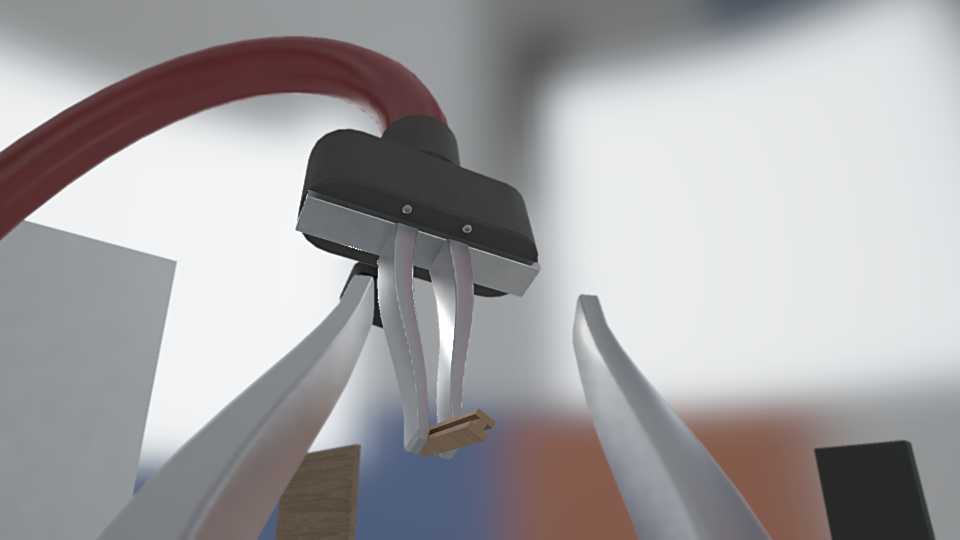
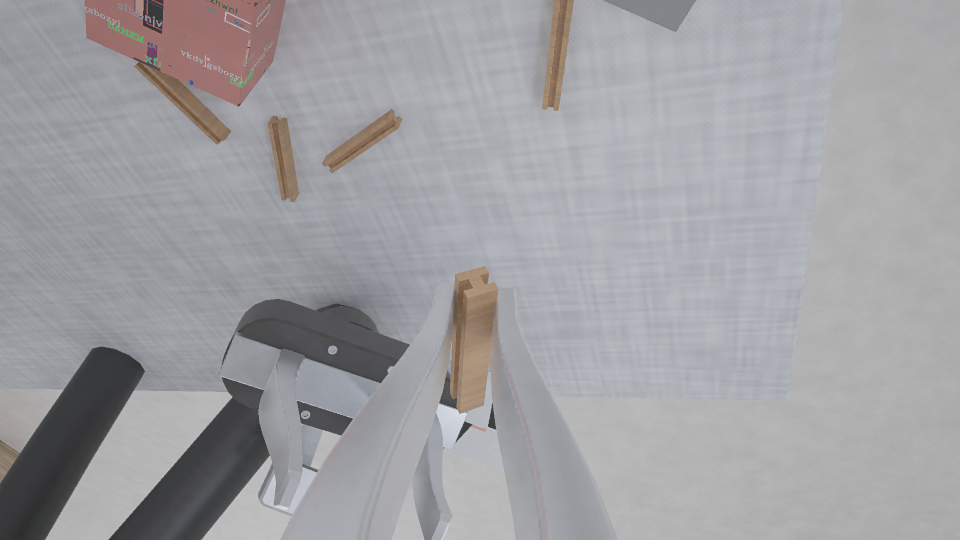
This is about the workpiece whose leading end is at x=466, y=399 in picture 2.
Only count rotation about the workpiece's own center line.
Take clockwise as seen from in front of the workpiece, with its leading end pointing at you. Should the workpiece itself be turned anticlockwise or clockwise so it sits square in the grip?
Anticlockwise
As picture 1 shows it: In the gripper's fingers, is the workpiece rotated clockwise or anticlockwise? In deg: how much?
Clockwise, 26.7 degrees
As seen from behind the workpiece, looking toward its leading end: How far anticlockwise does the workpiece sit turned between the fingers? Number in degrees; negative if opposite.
+26.7
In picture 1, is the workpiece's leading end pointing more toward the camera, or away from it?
Toward
